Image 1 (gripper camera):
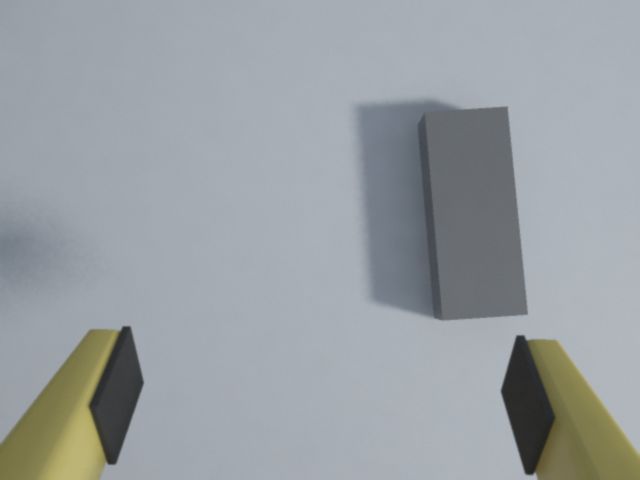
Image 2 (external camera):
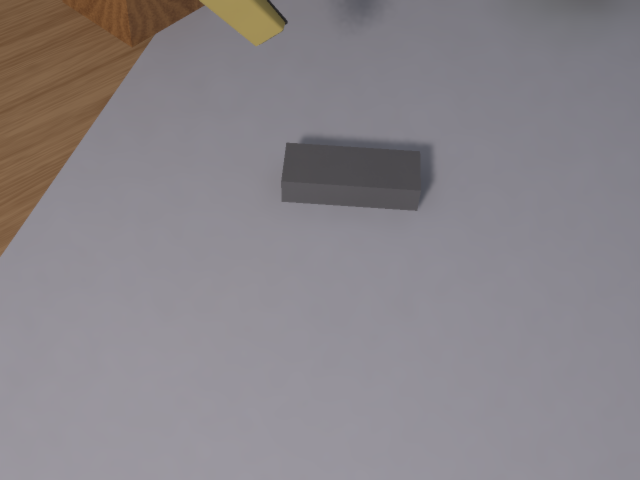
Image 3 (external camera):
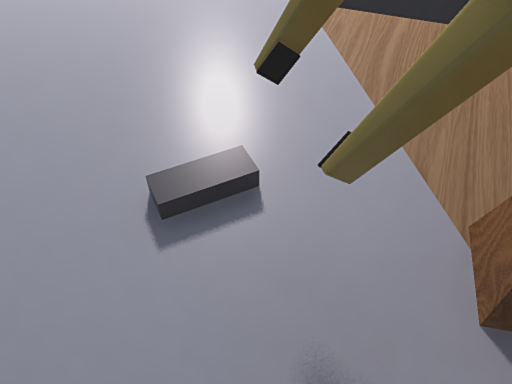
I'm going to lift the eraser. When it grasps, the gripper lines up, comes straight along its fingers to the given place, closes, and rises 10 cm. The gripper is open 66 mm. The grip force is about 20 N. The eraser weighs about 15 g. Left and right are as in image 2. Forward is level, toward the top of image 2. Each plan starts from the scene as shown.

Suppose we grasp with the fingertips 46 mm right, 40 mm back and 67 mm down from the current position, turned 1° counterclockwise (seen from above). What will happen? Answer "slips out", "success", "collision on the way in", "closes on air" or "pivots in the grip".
success

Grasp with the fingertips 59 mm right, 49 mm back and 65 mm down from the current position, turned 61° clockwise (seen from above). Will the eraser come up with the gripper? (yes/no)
no

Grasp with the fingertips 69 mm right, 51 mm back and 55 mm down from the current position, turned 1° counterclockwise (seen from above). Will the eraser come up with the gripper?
No.
